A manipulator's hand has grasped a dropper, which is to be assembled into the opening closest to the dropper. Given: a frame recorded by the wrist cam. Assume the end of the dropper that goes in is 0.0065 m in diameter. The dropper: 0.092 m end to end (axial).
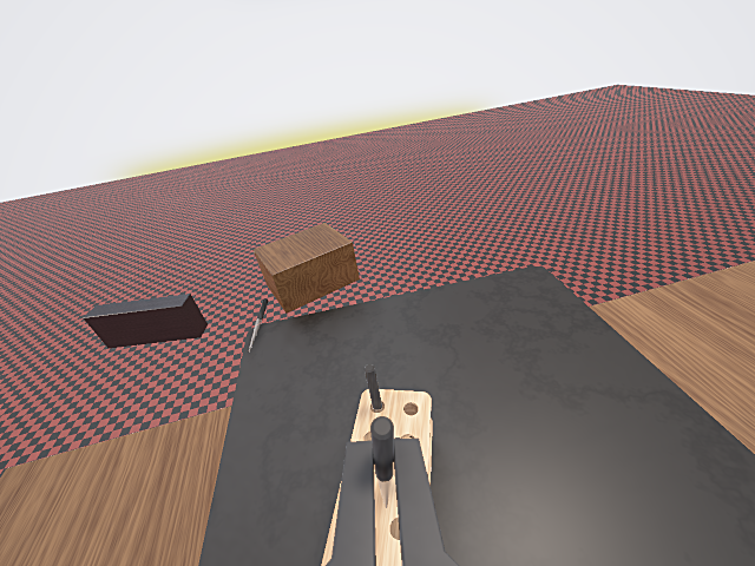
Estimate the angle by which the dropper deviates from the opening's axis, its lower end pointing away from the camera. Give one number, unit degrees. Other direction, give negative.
10
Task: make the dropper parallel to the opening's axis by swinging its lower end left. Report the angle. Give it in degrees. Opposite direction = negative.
-3
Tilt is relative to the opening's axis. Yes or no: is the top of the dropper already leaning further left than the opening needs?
no
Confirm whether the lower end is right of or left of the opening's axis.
left
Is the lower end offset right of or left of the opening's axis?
left
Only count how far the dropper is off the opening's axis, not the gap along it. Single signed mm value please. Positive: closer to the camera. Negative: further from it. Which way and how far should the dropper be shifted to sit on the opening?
1.4
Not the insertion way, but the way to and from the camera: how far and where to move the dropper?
1.4 mm closer to the camera
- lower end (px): [386, 506]
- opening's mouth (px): [399, 528]
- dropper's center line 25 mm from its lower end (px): [385, 492]
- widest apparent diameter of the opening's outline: 23 px
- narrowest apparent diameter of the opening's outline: 19 px
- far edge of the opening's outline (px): [396, 517]
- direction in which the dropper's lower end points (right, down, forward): [0.03, 0.71, 0.70]
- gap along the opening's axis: 25.5 mm
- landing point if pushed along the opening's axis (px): [391, 527]
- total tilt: 11°
